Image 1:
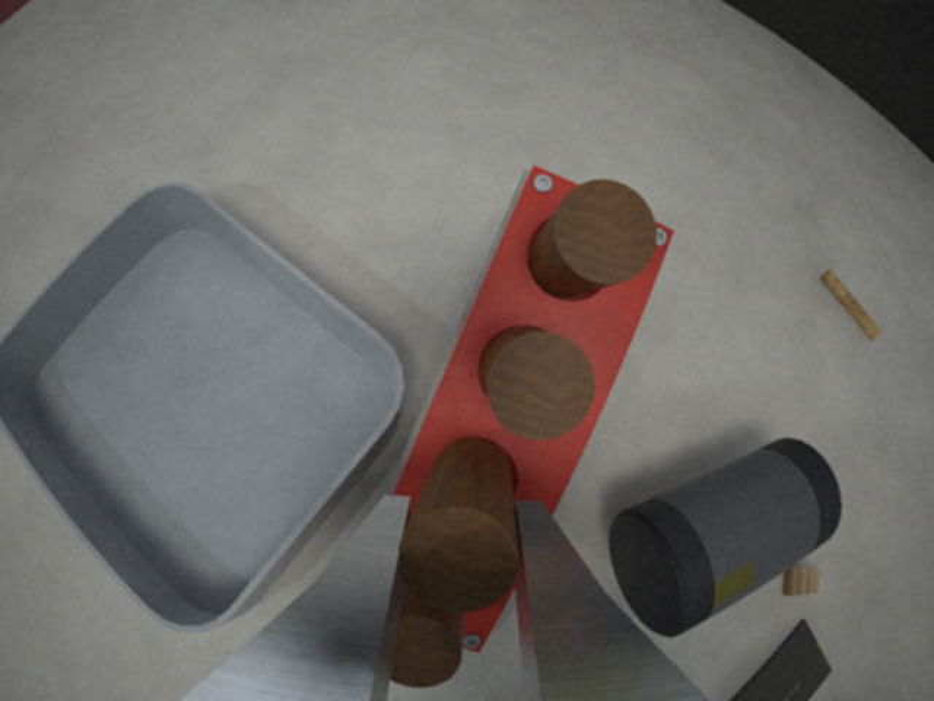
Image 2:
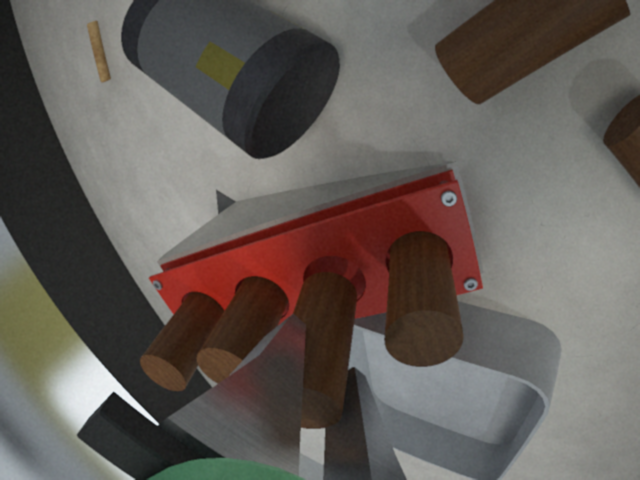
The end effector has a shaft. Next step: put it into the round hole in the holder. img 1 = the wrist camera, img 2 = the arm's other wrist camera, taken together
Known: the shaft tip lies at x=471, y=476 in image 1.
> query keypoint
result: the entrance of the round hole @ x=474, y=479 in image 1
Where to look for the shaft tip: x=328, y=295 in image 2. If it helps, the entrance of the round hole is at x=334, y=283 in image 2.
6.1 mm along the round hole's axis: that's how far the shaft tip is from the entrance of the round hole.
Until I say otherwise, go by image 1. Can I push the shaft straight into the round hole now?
Not yet. Swing the shaft's back end 2° right, pivoting on its tip. Shift the shaft 3 mm farther from the camera. Then push it straight in.
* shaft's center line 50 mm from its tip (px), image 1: x=461, y=538
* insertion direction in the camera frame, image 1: [0.02, -0.05, 1.00]
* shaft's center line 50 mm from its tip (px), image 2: x=309, y=380
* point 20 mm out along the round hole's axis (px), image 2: x=326, y=310
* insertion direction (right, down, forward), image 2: [0.20, -0.48, 0.85]
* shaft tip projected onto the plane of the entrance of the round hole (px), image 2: x=331, y=287
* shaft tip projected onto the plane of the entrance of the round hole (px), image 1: x=471, y=471
